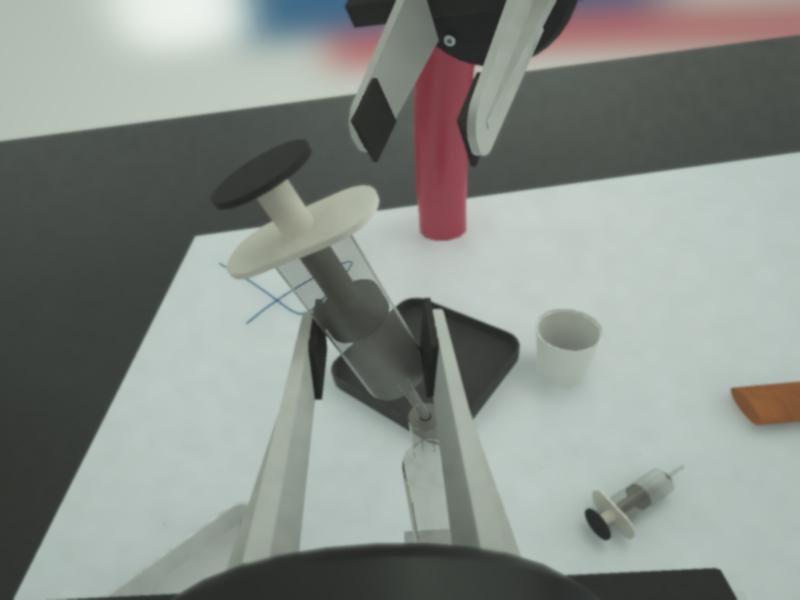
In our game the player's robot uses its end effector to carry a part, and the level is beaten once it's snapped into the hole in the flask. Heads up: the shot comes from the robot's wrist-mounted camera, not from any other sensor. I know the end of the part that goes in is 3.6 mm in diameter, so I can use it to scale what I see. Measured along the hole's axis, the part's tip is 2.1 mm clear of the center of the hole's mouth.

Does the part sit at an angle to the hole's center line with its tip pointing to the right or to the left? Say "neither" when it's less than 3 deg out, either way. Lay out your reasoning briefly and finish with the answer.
Tip at (425, 415)
50 mm back along its center line: (350, 305)
If it were straight, that would be at (412, 289)
The difference has a component of 63.6 px to the left
At about 3.98 px/mm, that's 63.6 / 3.98 = 16.0 mm
Its tail end leans asin(16.0 / 50) = 19° that way, so its tip points to the right
Final answer: Right
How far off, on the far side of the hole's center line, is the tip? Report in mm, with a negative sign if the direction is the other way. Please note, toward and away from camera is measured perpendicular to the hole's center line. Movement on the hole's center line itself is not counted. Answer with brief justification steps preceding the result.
Tip at (425, 415), hole at (425, 416)
Gap along the axis ≈ 2.1 mm
Pushed straight in, it lands at (425, 419)
Its miss has a component of 3.5 px nearer to the camera
Scale that way ≈ 2.57 px/mm
Offset = 3.5 / 2.57 = 1.4 mm
Final answer: -1.4
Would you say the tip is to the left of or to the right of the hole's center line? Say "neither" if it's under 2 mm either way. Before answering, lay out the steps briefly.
Tip at (425, 415), hole at (425, 416)
Gap along the axis ≈ 2.1 mm
Pushed straight in, it lands at (425, 419)
Its miss has a component of 0.2 px to the right
Scale that way ≈ 3.12 px/mm
Offset = 0.2 / 3.12 = 0.1 mm
Final answer: neither
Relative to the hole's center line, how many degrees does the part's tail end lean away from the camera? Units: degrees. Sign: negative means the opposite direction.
0
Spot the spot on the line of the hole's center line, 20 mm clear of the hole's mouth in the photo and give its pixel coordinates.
(421, 373)
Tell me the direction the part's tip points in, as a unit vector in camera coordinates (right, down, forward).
[0.41, 0.70, 0.58]
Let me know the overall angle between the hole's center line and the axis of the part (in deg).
19 deg
